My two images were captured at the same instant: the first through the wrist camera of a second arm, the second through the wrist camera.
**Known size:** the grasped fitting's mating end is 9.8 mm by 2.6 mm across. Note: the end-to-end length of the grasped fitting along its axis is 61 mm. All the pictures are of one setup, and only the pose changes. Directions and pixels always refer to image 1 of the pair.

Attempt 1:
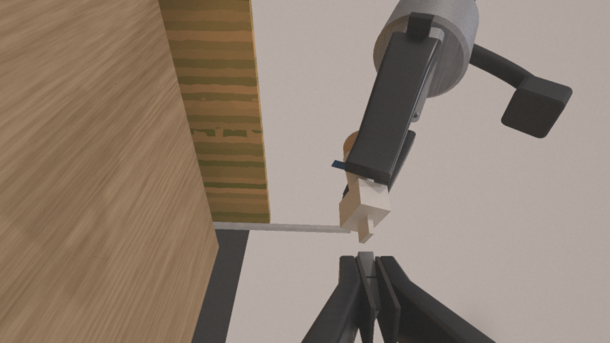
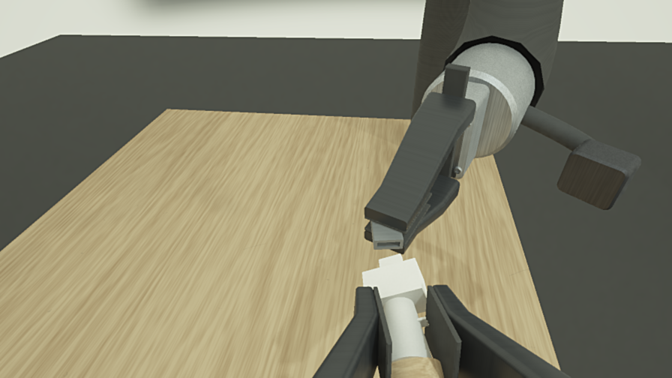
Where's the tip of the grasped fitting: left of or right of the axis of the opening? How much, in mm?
right, 2.4 mm
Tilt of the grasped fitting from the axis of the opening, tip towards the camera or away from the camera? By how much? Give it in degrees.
0 degrees
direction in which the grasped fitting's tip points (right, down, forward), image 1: [-0.03, 0.76, -0.65]
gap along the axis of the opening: 10.2 mm

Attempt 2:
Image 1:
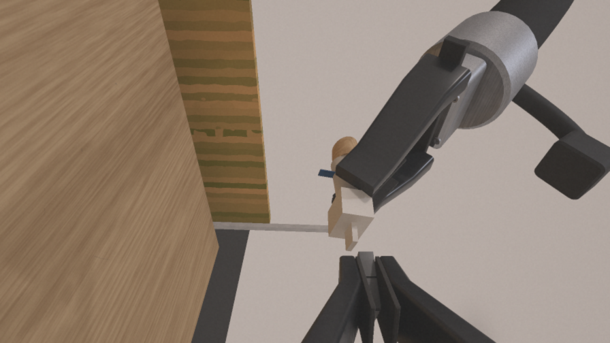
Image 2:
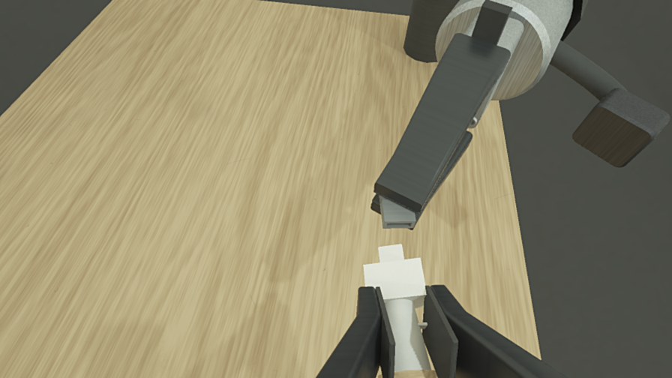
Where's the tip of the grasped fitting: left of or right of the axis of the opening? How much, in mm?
left, 4.4 mm
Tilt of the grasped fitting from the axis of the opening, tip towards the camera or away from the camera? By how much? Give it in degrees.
away, 1 degree
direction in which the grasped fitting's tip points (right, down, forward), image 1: [-0.02, 0.77, -0.64]
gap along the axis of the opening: 8.3 mm
